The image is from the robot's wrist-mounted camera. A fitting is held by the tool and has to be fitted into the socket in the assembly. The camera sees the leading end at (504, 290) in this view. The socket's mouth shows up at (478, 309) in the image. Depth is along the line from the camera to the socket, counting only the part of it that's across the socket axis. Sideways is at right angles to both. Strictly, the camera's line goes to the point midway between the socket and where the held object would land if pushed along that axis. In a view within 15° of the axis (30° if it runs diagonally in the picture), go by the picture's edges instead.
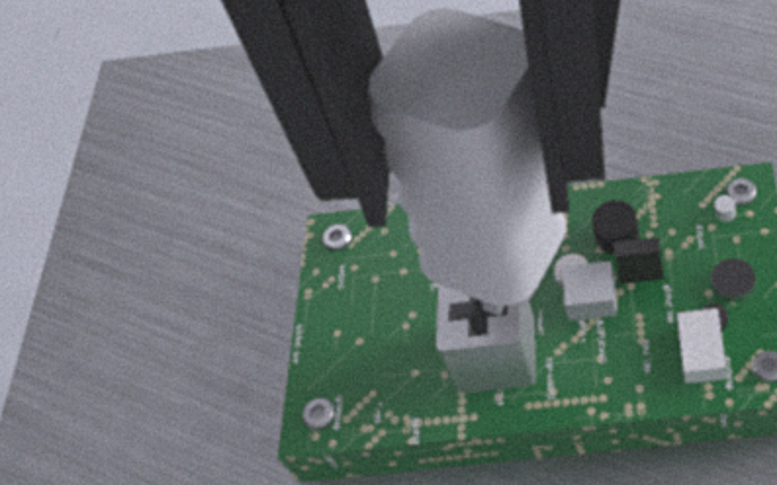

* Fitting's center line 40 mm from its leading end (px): (458, 94)
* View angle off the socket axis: 32°
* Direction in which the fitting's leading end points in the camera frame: [0.05, 0.62, 0.78]
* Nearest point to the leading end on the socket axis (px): (473, 298)
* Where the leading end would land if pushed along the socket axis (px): (508, 302)
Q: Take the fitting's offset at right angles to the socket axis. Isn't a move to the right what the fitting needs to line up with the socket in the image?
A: No
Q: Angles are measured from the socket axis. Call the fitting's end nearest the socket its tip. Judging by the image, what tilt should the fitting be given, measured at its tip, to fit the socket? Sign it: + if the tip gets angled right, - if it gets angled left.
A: 4°
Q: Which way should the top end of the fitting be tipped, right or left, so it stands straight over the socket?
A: It should be tipped left.
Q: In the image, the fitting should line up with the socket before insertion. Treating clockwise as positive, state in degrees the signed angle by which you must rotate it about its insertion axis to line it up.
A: -27°
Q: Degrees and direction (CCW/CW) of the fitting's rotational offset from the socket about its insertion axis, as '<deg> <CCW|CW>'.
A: 27 CW
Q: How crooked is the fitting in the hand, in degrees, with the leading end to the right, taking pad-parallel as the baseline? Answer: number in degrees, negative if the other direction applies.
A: 0
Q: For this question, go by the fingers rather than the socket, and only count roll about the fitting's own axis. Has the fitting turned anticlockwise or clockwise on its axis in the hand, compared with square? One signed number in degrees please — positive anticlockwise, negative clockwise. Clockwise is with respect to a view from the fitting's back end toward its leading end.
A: -27
